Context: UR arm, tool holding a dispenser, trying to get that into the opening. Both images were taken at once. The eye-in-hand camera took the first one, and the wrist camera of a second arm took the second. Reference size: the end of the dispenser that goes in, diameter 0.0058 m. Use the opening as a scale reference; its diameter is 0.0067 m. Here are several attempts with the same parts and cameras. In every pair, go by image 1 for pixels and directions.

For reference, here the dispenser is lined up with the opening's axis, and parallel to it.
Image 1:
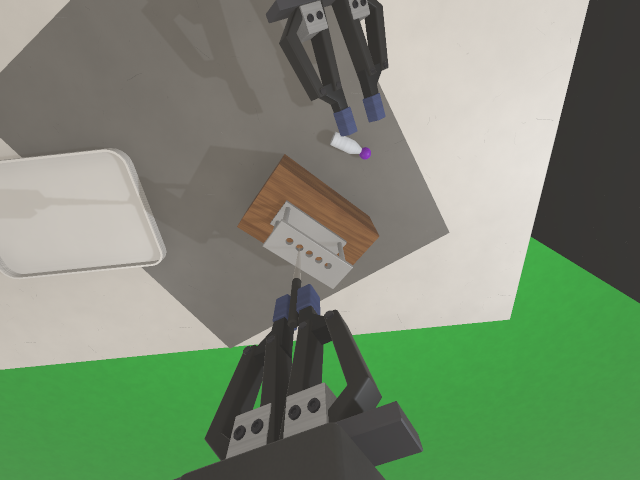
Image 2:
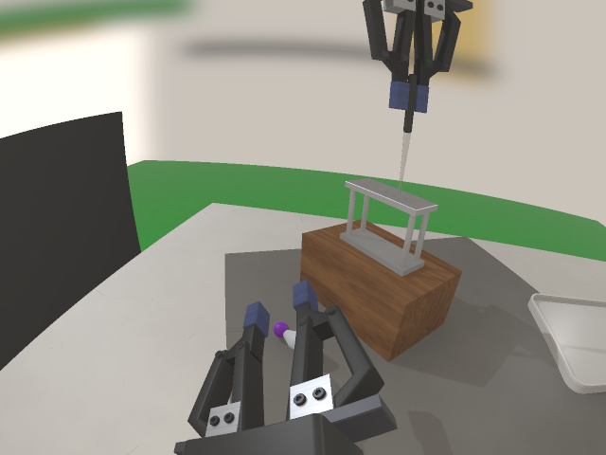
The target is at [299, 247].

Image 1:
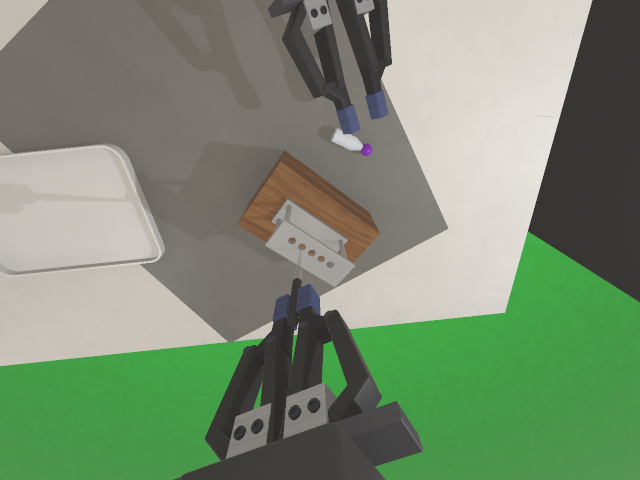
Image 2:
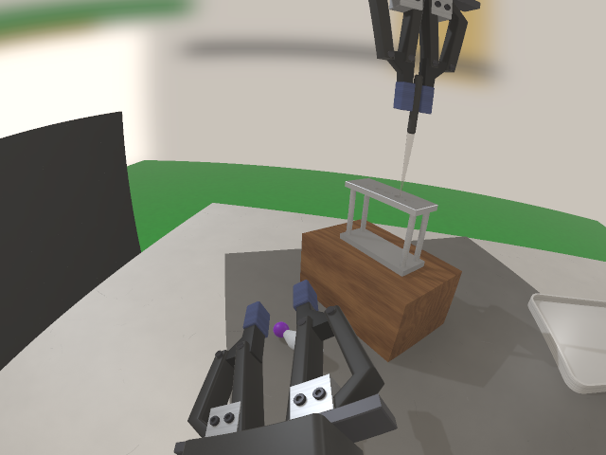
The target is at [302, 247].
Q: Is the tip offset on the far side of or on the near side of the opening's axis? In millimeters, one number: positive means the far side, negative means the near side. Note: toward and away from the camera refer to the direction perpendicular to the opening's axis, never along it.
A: +2.1
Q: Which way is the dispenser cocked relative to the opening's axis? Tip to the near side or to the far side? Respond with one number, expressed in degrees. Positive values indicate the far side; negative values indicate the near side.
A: +3
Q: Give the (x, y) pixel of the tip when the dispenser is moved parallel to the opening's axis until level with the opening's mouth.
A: [301, 249]

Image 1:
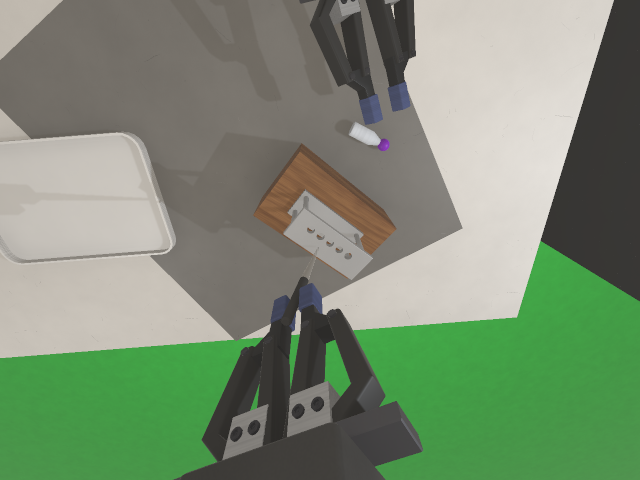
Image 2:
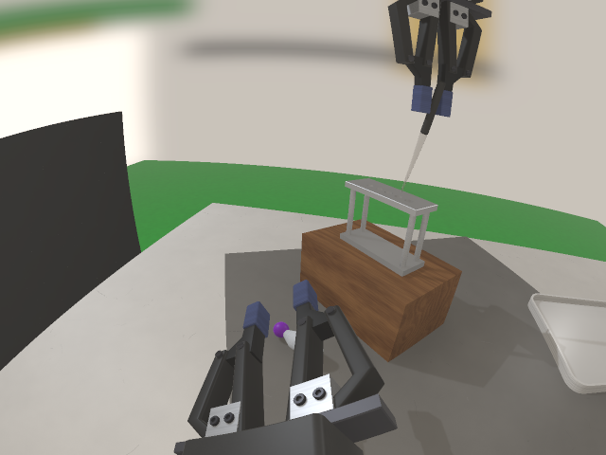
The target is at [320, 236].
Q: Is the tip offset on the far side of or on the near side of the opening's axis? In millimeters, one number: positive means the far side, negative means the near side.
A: +9.2
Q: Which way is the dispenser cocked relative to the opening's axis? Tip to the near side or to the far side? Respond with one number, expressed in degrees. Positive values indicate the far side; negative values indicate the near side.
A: +1
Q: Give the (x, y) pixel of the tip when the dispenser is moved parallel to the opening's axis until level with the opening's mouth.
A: [318, 246]
